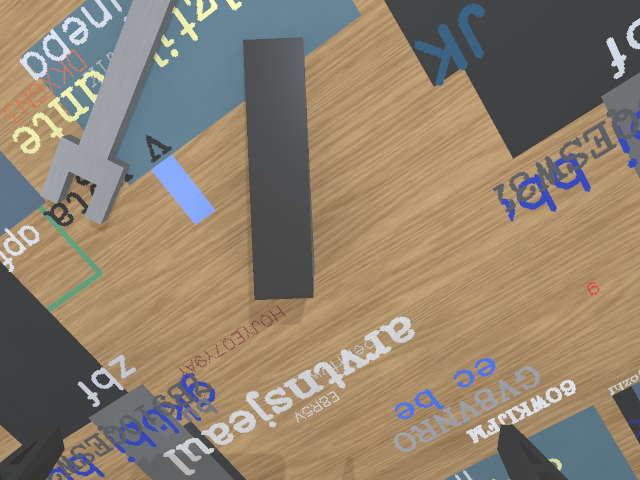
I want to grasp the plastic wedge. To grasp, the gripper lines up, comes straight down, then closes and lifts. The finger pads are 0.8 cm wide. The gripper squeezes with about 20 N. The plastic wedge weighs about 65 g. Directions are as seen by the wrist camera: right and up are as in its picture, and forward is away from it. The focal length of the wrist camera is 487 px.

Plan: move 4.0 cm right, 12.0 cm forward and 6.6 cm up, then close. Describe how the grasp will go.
A finger hits the plastic wedge on the way in.

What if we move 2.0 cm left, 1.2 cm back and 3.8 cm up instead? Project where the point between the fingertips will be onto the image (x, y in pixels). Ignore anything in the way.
(185, 290)

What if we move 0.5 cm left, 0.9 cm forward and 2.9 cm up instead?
(264, 314)

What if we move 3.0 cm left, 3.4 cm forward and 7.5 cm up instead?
(195, 159)
